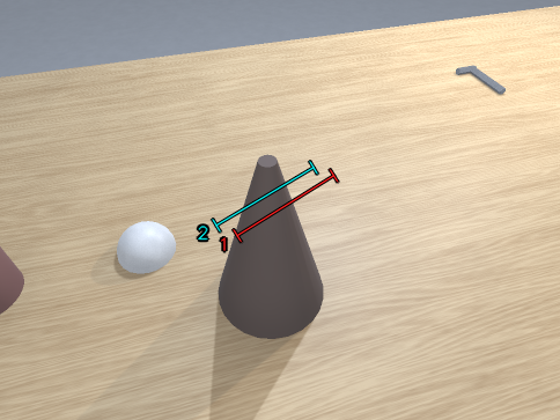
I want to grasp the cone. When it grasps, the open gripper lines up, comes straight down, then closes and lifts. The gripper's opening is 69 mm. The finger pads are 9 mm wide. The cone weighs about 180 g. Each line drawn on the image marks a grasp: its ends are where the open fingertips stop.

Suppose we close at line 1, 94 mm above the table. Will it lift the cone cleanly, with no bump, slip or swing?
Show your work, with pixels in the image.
Open fingertips: (237, 235) and (333, 175)
Way in: clear.
The fingers overlap it by 16 mm from their tips.
They only catch its edge, so the first finger pushes it aside.
Answer: No
